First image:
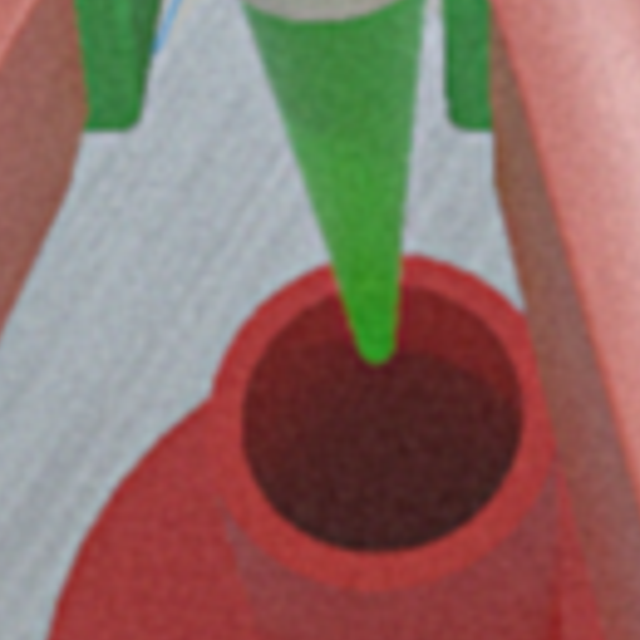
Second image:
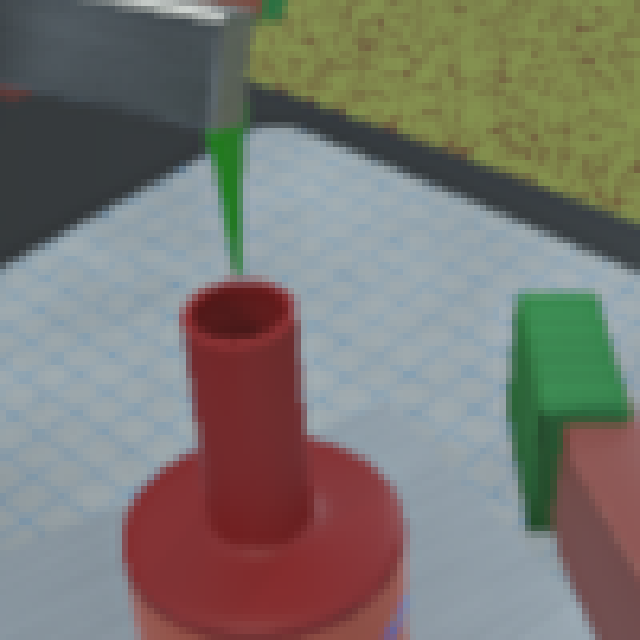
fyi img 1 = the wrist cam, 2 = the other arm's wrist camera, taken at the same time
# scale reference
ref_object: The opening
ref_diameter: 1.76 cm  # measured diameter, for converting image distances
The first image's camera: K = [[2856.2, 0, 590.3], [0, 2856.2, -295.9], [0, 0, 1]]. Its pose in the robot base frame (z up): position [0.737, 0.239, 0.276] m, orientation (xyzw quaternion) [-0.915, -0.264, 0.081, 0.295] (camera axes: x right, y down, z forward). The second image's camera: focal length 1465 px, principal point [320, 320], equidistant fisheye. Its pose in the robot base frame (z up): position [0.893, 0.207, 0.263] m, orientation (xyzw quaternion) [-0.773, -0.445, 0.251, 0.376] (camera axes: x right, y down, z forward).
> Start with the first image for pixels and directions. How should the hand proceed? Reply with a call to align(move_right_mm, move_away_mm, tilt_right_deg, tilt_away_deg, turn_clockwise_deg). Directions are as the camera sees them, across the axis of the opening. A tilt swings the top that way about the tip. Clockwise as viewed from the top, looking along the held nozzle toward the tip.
align(-0.2, -1.2, 0, 0, 0)
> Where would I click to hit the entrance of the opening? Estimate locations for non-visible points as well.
[382, 415]
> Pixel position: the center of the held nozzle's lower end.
[376, 345]
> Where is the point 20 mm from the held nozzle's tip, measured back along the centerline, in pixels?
[359, 197]
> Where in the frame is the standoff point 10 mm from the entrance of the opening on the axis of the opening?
[373, 350]
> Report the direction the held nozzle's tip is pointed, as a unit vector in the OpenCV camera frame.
[-0.01, 0.58, 0.81]
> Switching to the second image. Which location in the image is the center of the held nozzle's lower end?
[238, 272]
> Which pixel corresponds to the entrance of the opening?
[238, 311]
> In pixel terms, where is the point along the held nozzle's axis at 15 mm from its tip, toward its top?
[231, 201]
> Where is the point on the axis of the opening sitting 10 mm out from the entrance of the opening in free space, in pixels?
[234, 266]
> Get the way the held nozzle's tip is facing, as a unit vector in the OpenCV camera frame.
[0.05, 0.80, 0.59]
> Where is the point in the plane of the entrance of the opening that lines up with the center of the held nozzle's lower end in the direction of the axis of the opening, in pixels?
[242, 308]
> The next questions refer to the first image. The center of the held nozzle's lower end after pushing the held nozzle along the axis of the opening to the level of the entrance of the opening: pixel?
[383, 396]
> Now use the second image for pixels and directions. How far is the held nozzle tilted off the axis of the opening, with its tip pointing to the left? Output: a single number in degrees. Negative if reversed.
0.3
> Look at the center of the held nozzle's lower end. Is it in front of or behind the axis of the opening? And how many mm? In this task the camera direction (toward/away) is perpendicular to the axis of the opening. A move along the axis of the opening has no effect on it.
Behind, 1.0 mm
